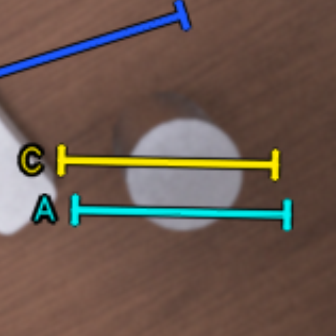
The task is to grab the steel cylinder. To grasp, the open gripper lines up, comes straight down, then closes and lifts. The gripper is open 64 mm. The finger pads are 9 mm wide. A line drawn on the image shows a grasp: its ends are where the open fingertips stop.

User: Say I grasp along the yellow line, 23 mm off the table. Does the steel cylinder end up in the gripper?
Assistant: Yes.
